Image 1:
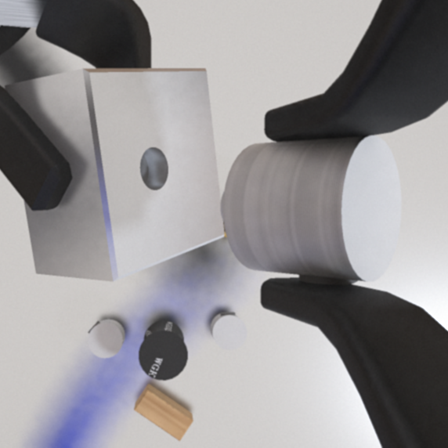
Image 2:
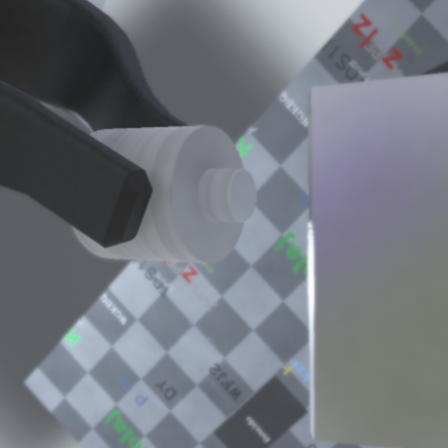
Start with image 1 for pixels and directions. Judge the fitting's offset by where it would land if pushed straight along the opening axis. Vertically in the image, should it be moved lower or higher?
Higher
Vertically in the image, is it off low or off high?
Low
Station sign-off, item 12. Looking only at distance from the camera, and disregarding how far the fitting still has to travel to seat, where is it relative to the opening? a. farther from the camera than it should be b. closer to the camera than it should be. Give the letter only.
b
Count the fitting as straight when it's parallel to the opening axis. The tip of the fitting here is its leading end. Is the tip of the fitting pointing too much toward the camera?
No
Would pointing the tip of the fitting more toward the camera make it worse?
No
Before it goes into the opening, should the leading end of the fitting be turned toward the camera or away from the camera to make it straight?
toward
